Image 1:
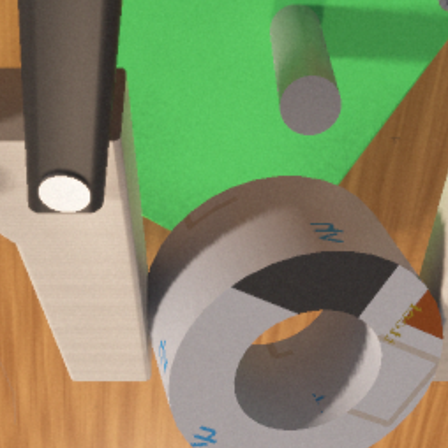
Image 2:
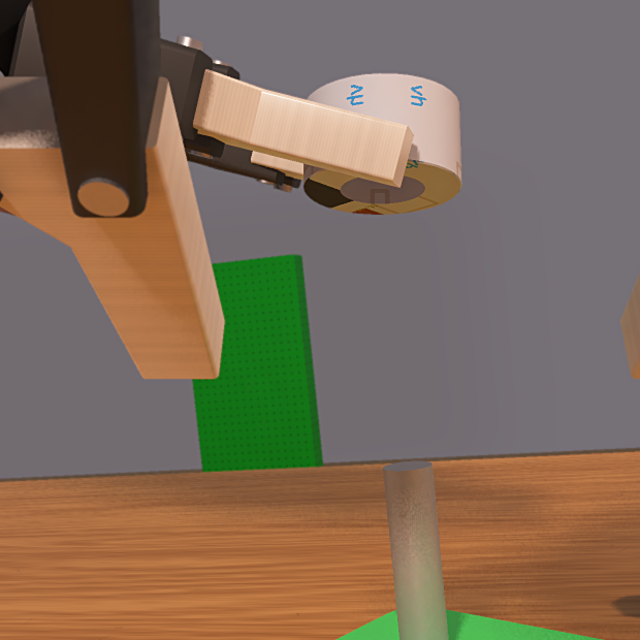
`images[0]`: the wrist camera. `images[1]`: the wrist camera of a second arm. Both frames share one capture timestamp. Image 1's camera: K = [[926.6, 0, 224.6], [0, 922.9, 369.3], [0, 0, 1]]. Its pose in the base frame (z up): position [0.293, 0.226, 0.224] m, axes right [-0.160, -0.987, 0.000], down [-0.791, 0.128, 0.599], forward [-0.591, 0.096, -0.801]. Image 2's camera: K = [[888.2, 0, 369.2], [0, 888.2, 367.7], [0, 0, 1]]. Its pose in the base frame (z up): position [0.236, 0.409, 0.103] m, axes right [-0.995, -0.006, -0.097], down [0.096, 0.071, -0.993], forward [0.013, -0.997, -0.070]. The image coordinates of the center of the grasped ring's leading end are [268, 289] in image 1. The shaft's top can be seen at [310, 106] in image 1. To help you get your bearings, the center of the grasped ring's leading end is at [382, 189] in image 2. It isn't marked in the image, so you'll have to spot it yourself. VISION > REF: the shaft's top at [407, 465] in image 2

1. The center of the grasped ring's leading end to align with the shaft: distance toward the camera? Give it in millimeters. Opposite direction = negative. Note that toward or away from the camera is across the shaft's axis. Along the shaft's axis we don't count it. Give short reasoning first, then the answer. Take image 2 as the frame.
Image 2: leading end at [382, 189], shaft at [407, 465]
Image 1: leading end at [268, 289], shaft at [310, 106]
Let g be the gap along the axis, d the offset away from image 2's camera, and s the offset to the right in image 2
s ≈ 0.3 mm
In image 2 it looks 54.9 mm out along the axis: 0.98 g + 0.18 d = 54.9
In image 1 it looks -9.5 mm across the axis (right is positive): 0.99 d - 0.1 s = -9.5
Solving: g = 57.8 mm, d = -9.6 mm
So: -9.6
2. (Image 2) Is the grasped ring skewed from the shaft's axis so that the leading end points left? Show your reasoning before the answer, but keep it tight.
Leading end at [382, 189]
10 mm back along its center line: [381, 142]
If it were straight, that would be at [377, 139]
The difference has a component of 3.8 px right
At about 5.01 px/mm, that's 3.8 / 5.01 = 0.8 mm
Its back end leans asin(0.8 / 10) = 5° that way, so its leading end points left
So: yes
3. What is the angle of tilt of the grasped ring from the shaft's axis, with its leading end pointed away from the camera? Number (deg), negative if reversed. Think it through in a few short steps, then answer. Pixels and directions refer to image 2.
Leading end at [382, 189]
10 mm back along its center line: [381, 142]
If it were straight, that would be at [377, 139]
The difference has a component of 2.0 px away from the camera
At about 0.91 px/mm, that's 2.0 / 0.91 = 2.2 mm
Its back end leans asin(2.2 / 10) = 13° that way, so its leading end points toward the camera
So: -13
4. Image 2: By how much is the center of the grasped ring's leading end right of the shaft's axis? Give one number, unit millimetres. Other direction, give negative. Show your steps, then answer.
Leading end at [382, 189], shaft at [407, 465]
Gap along the axis ≈ 57.6 mm
Pushed straight on, it lands at [409, 474]
Its miss has a component of 1.5 px right
Scale that way ≈ 4.78 px/mm
Offset = 1.5 / 4.78 = 0.3 mm
So: +0.3
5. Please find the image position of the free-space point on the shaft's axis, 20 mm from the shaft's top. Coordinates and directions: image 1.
[320, 153]
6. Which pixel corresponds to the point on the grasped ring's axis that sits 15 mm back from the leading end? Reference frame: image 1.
[304, 363]
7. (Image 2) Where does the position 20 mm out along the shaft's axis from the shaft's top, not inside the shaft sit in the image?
[398, 373]
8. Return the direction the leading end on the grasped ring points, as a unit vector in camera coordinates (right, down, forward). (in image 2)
[0.01, 0.99, -0.15]
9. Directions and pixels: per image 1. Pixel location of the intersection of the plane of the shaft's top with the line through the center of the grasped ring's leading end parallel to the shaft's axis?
[256, 115]
